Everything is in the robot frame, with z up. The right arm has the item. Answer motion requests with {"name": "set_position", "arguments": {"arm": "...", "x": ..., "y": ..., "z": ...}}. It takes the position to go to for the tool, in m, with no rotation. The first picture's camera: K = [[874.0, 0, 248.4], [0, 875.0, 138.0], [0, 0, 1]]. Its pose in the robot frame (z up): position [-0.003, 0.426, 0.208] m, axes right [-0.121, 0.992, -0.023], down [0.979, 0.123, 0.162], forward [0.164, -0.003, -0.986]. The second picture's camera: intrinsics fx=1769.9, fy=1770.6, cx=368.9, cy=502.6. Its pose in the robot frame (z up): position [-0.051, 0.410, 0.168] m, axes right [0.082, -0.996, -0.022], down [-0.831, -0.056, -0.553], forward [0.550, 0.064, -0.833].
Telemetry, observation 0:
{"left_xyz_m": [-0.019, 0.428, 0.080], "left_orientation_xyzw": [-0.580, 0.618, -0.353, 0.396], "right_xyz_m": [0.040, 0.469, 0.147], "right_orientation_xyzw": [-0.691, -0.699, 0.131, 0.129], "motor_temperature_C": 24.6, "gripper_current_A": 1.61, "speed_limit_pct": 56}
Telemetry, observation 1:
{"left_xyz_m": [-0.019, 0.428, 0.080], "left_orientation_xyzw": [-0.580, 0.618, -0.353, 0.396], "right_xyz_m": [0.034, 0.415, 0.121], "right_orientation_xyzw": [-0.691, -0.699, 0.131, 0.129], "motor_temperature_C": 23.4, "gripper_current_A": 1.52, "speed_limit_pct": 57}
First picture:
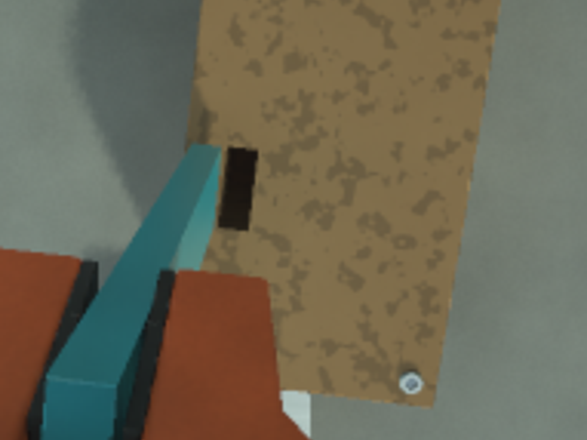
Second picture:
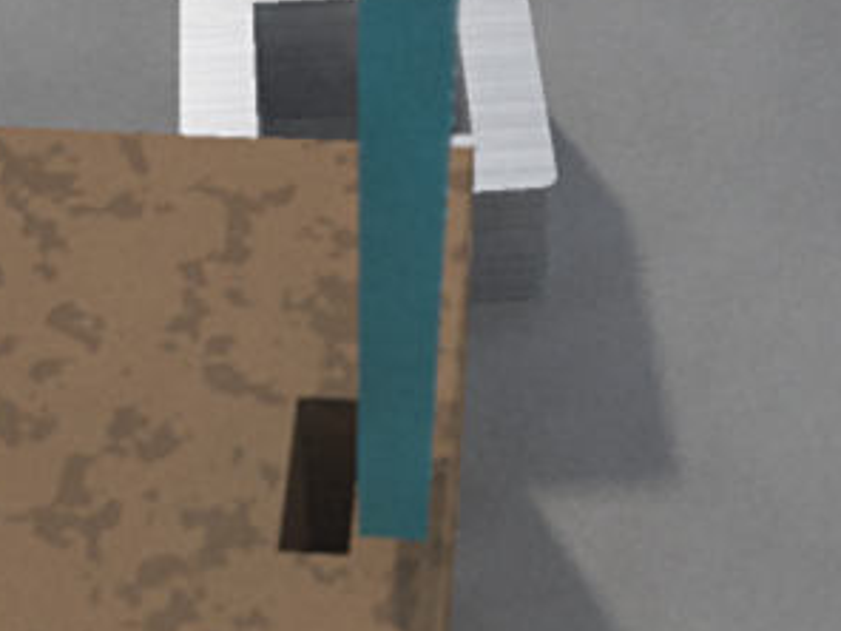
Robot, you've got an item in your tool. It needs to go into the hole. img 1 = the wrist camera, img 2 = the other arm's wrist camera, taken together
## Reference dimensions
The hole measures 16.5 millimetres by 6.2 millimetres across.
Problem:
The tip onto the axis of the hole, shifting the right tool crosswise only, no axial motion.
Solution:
{"name": "set_position", "arguments": {"arm": "right", "x": 0.035, "y": 0.422, "z": 0.121}}
